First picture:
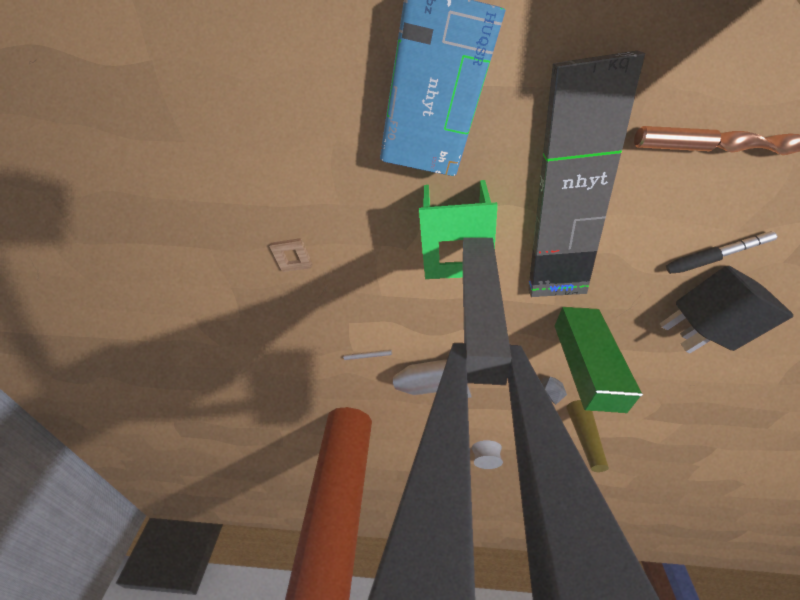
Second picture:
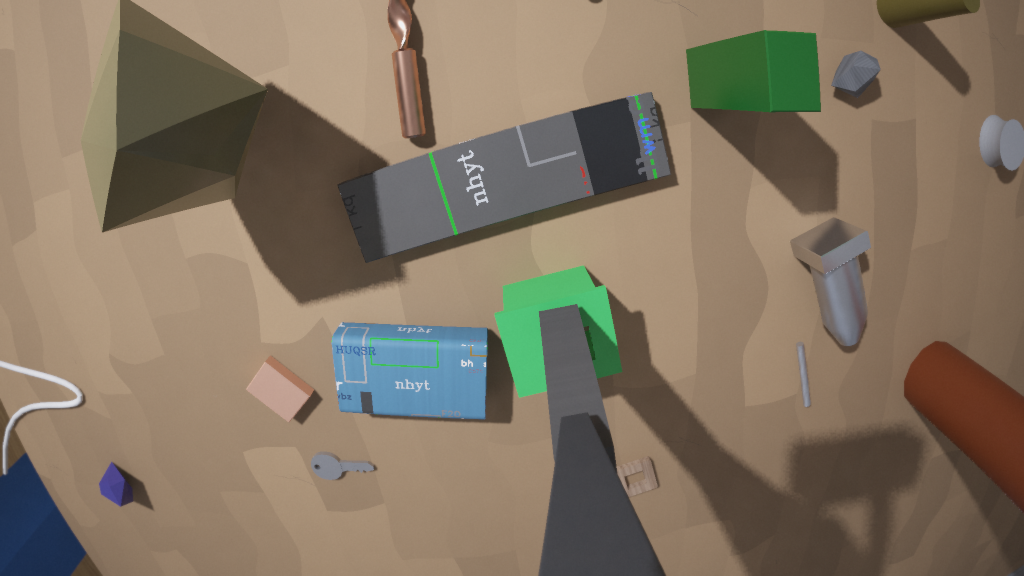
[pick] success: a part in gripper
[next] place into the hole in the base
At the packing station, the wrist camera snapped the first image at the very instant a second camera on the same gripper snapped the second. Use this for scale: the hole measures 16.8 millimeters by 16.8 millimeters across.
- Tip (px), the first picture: (477, 249)
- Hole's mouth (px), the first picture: (453, 252)
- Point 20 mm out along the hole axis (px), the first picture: (455, 273)
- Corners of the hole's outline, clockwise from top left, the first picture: (438, 241), (468, 239), (467, 263), (439, 265)
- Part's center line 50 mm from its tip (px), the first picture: (481, 305)
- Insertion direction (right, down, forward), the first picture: [0.07, -0.65, 0.75]
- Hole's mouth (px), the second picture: (573, 347)
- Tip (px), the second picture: (561, 324)
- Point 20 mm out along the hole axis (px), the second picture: (580, 369)
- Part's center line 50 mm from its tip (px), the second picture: (573, 392)
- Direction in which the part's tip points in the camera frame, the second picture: [0.00, -0.39, 0.92]
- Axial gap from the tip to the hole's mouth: 2.8 mm
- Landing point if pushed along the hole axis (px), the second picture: (560, 322)
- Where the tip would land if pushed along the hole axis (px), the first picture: (476, 247)
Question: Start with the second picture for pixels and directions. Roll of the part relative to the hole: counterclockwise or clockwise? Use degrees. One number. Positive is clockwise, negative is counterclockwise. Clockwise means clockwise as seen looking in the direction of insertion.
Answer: 3
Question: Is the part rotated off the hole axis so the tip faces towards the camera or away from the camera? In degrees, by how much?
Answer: Towards, 3 degrees
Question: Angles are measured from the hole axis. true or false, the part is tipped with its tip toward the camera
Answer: true
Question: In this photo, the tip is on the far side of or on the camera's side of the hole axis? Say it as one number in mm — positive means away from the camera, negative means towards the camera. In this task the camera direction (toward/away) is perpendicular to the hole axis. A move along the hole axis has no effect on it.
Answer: -13.5
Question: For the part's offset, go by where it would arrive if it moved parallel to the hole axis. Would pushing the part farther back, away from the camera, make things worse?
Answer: No
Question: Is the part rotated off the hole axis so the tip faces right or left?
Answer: Right
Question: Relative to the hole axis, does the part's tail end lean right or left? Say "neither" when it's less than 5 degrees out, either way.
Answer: neither
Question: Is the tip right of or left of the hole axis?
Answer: Left
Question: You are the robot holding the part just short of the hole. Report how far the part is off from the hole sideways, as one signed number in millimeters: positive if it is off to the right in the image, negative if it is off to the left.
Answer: -2.3 mm
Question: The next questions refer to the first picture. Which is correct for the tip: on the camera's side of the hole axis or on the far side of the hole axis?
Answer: Camera's side
